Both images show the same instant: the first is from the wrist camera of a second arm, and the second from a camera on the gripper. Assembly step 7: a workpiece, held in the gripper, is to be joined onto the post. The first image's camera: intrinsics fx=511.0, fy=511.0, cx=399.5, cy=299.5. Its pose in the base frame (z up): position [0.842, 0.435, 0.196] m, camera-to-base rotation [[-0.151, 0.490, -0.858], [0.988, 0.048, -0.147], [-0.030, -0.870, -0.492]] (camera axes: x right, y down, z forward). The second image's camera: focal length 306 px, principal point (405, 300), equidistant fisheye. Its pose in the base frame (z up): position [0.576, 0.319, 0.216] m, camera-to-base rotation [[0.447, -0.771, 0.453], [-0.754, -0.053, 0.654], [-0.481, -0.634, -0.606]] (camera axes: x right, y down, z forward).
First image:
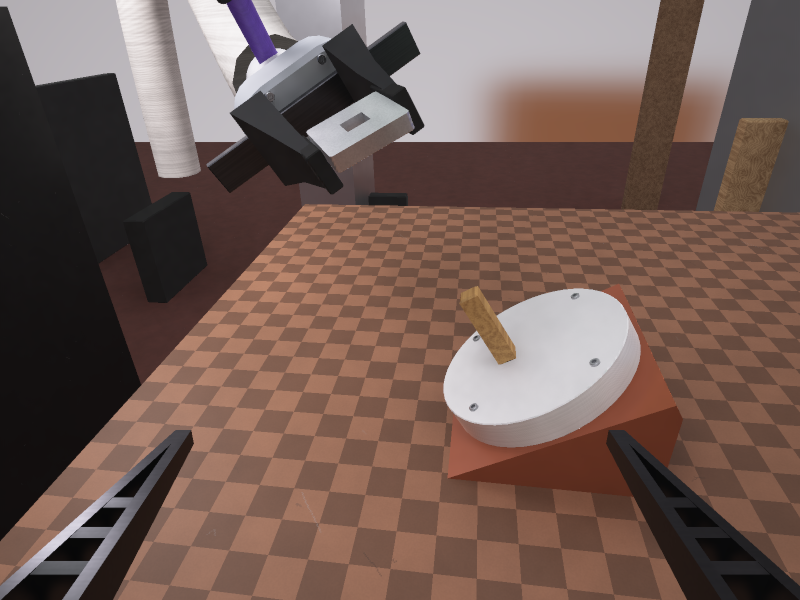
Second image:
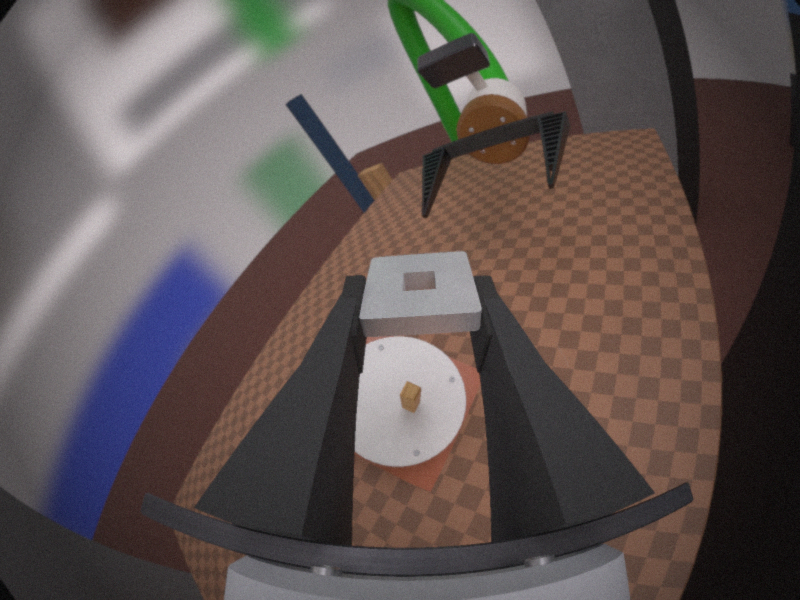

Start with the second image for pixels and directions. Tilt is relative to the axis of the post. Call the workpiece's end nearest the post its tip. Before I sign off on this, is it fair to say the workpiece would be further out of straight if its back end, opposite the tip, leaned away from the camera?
Yes

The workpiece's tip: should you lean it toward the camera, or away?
away
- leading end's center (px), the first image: (362, 138)
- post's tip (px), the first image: (467, 293)

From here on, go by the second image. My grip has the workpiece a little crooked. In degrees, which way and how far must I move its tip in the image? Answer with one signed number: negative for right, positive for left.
5°

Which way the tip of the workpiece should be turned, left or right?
It should be turned to the left.

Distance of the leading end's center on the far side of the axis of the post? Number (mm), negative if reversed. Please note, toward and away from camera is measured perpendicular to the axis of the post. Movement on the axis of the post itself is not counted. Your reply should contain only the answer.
9.3

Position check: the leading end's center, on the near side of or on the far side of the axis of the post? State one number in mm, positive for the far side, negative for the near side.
9.3

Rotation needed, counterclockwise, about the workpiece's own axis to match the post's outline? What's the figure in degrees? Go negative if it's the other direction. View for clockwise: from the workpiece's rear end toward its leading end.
-27
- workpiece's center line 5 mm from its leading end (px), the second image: (419, 286)
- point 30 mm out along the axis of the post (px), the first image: (437, 244)
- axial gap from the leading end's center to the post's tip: 90.6 mm
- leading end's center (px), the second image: (420, 298)
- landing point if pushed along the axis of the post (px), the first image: (467, 303)
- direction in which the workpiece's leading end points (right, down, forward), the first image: [0.35, 0.67, 0.66]
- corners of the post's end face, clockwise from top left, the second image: (407, 382), (419, 387), (413, 399), (401, 393)
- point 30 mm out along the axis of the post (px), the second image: (410, 376)
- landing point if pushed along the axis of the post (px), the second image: (417, 376)
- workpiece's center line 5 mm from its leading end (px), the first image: (357, 127)
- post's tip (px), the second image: (410, 390)

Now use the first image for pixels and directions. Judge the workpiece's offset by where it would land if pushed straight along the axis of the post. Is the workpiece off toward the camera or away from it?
toward

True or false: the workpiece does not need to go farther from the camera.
False

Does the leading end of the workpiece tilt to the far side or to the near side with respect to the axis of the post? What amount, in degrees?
far side, 20 degrees

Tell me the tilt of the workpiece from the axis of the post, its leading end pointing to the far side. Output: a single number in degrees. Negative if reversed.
20
